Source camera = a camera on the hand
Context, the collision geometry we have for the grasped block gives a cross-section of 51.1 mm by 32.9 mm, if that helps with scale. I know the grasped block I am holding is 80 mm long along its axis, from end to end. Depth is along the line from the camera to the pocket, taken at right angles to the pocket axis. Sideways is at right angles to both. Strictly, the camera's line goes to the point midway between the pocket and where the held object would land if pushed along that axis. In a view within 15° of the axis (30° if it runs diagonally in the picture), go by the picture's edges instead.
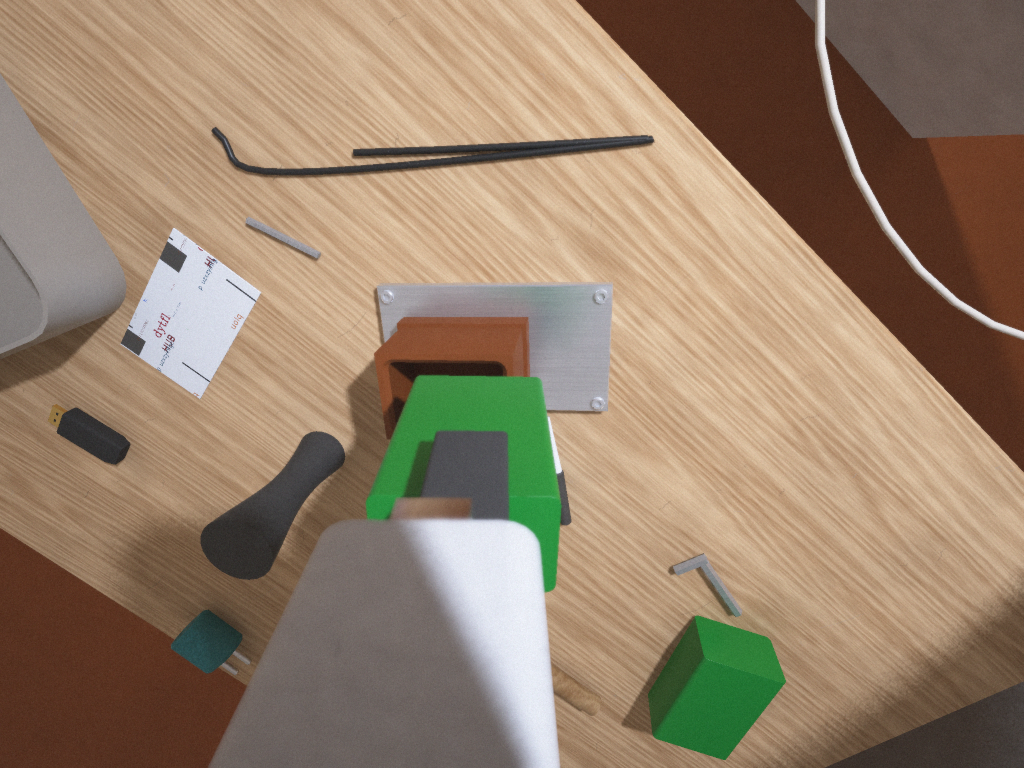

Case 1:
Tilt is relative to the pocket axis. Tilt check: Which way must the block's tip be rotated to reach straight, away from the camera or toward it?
The tip must be rotated 4° toward the camera.

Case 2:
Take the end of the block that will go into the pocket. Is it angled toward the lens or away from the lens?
Away from the lens

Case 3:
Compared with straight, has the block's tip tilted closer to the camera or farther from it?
Farther from the camera.

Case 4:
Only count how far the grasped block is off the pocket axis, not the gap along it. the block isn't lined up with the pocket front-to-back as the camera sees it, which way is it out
forward, toward the camera

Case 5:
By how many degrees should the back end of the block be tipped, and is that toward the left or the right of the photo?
7°, toward the left.

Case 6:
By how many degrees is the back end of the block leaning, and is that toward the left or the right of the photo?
7°, toward the right.

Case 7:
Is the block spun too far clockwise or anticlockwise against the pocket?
clockwise

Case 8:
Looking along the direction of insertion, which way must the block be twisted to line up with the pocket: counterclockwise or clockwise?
counterclockwise

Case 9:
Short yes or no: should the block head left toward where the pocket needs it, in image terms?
Yes

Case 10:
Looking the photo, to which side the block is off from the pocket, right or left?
Right

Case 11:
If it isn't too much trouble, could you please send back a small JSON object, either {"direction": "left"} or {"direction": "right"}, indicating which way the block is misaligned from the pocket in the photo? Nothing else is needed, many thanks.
{"direction": "right"}
